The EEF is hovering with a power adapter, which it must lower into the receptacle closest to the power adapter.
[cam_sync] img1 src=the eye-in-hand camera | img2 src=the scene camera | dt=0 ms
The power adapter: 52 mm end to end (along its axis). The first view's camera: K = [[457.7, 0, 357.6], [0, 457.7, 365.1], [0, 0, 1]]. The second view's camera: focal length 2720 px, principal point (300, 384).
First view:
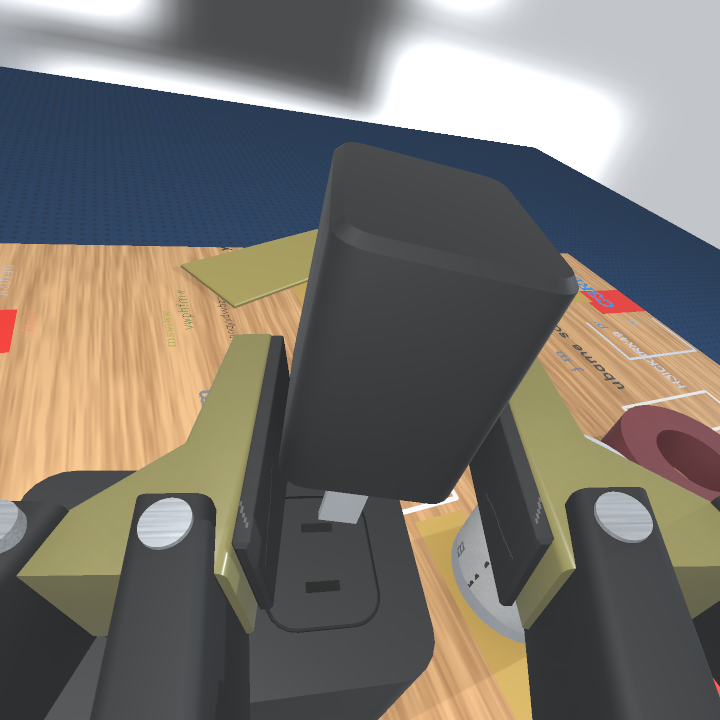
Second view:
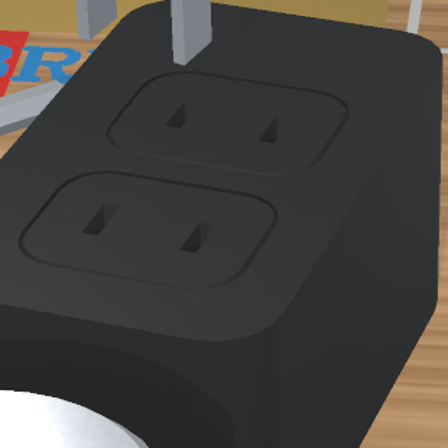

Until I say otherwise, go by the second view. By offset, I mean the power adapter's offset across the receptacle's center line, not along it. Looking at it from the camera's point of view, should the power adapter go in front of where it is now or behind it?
front
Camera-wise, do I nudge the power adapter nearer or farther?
nearer
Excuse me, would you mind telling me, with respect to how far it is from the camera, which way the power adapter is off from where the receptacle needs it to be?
Too far from the camera
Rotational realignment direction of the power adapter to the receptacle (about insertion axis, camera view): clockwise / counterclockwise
counterclockwise
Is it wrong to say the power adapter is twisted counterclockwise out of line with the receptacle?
Yes
